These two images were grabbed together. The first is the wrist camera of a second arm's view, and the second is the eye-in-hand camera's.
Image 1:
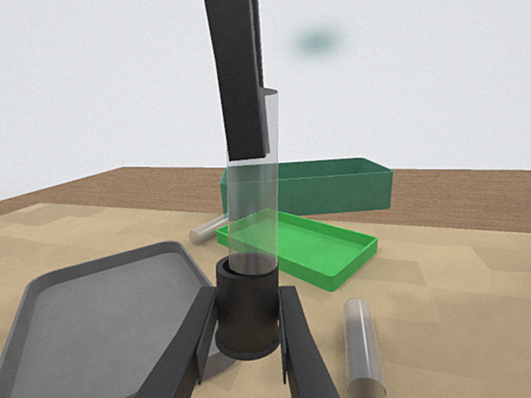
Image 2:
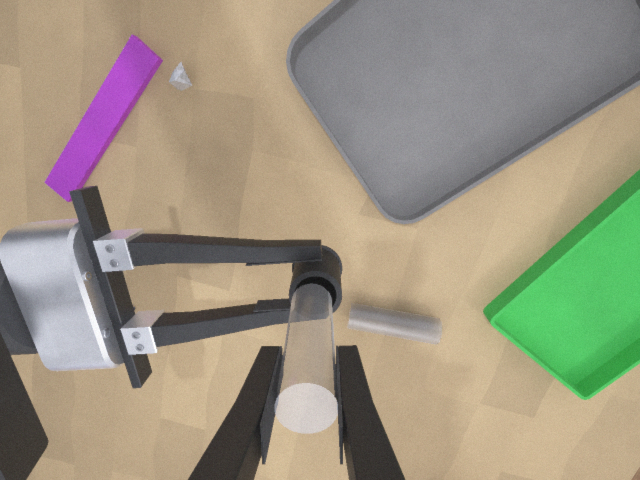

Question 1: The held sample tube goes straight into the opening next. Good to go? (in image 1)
No. Move the held sample tube 2.5 mm left and 2.2 mm away from the camera. Then push it straight in.
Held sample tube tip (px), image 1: (253, 266)
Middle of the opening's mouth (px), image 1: (247, 264)
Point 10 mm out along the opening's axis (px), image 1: (247, 242)
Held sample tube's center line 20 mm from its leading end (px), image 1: (252, 219)
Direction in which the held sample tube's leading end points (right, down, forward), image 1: [0.00, 0.98, 0.19]
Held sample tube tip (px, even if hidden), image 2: (311, 300)
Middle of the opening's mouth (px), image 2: (315, 295)
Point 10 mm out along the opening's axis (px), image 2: (314, 305)
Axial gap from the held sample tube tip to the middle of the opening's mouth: 0.3 mm
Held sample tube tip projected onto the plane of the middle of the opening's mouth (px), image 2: (311, 300)
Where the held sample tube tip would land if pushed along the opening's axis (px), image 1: (253, 266)

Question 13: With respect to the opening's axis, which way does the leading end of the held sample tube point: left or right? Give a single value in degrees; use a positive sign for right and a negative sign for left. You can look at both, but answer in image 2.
-1
